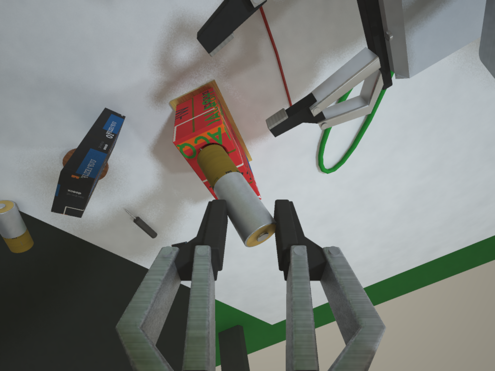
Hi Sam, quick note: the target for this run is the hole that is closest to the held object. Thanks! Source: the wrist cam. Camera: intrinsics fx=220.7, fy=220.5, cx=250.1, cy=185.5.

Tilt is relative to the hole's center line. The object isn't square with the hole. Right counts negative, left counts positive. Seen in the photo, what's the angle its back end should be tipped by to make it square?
17.8°

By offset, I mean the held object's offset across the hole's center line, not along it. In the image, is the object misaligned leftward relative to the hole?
Yes

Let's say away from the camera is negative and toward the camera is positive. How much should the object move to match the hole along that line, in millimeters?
-8.7 mm

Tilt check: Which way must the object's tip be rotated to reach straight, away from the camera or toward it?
The tip must be rotated 8.6° away from the camera.

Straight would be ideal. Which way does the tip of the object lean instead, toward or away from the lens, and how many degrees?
Toward the lens, 8.6°
